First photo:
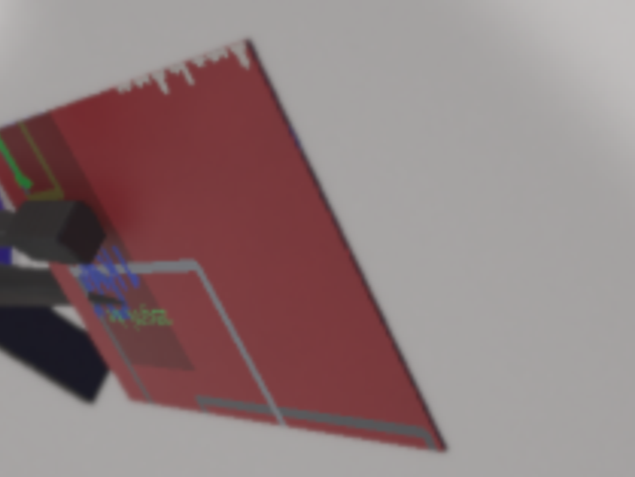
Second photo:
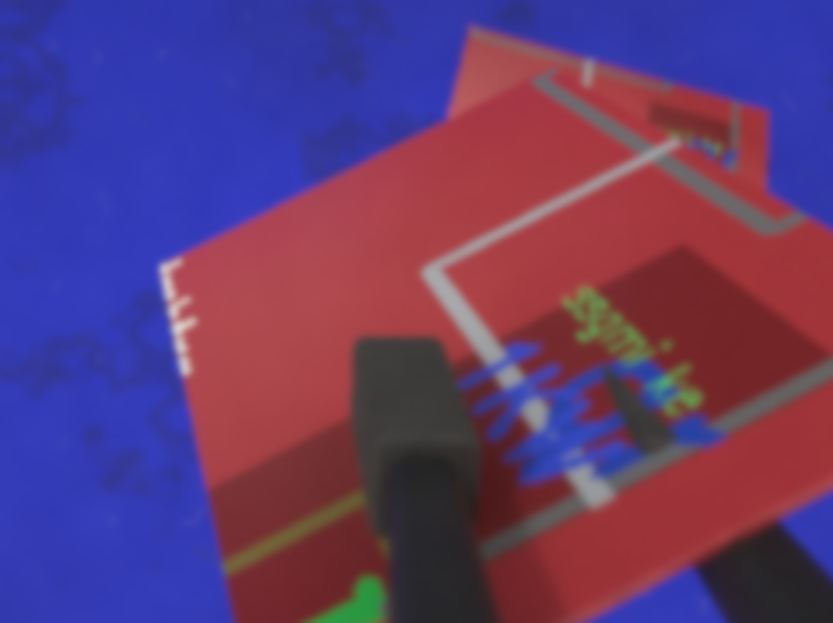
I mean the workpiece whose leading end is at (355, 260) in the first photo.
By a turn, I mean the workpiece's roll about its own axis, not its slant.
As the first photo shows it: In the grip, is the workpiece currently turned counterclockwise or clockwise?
clockwise

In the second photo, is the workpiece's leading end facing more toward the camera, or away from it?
away

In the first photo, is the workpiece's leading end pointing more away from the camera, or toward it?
toward

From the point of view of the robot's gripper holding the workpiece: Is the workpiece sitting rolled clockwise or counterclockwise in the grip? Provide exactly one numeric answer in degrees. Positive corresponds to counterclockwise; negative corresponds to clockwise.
27
